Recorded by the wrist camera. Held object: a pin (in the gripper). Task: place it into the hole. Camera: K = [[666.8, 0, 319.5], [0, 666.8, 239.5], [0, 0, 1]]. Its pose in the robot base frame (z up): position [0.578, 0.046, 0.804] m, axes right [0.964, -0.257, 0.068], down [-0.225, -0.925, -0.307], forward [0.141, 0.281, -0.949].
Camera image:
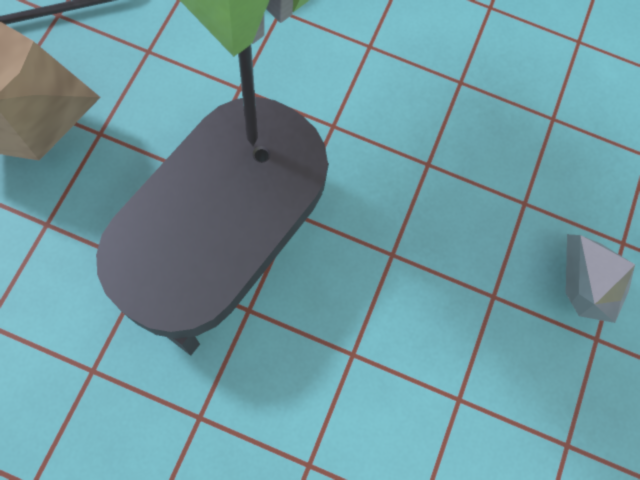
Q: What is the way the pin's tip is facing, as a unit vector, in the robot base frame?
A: [0.00, -0.06, -1.00]

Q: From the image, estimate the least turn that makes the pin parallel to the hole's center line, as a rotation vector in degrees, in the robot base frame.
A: [3, 0, 0]

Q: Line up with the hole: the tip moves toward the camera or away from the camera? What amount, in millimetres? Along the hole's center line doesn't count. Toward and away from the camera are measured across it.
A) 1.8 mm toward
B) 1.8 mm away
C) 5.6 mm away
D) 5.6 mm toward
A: A

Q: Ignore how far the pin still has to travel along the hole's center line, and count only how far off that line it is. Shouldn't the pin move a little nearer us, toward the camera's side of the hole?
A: Yes

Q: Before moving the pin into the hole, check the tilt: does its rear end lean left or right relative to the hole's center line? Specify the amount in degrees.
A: left, 1°

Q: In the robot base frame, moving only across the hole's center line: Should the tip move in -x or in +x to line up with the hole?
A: +x

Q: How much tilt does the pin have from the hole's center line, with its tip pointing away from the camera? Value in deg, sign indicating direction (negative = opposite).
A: -3

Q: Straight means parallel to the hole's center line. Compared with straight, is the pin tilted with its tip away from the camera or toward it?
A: It's tilted with its tip toward the camera.

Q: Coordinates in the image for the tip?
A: (253, 145)

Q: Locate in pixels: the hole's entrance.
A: (261, 154)

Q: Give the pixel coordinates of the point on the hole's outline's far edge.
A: (261, 148)

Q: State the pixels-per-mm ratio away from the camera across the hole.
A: 4.8

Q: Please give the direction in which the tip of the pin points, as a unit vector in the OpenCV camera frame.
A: [-0.05, 0.36, 0.93]

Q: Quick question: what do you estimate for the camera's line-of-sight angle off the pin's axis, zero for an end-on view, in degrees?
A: 29°

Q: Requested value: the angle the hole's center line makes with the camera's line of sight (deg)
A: 25°

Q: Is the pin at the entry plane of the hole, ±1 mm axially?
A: yes

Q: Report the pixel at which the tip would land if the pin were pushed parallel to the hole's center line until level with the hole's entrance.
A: (253, 145)

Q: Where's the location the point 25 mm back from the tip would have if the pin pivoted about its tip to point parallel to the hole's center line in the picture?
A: (248, 73)
